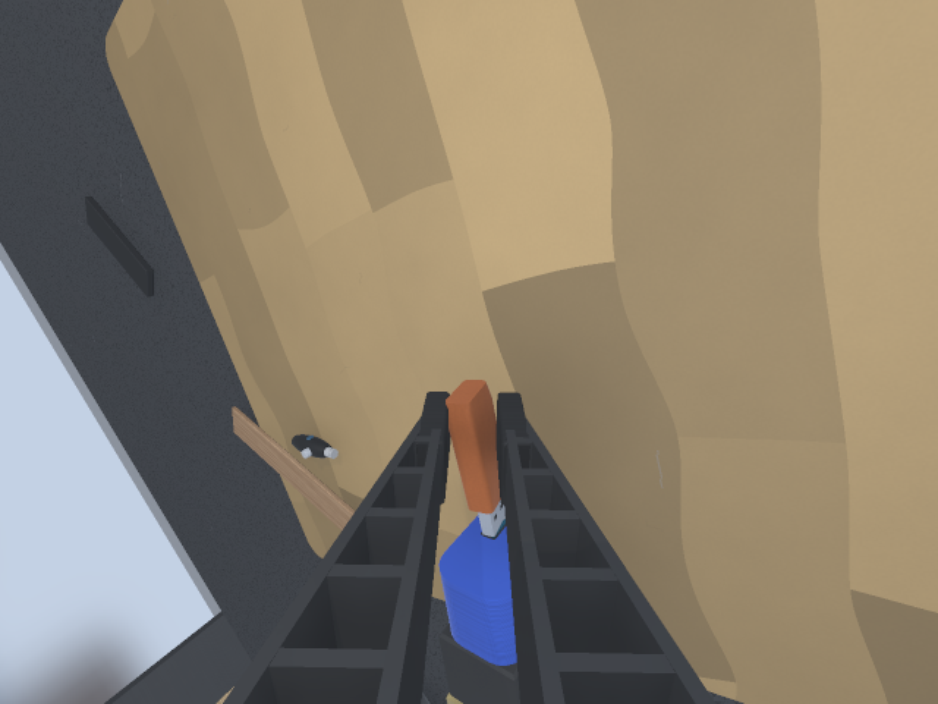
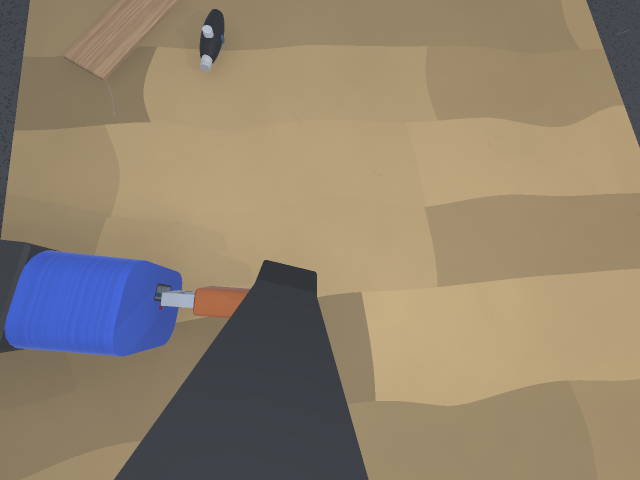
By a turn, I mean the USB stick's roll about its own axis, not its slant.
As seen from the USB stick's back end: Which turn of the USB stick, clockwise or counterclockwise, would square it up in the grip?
Counterclockwise

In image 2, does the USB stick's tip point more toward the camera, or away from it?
Away
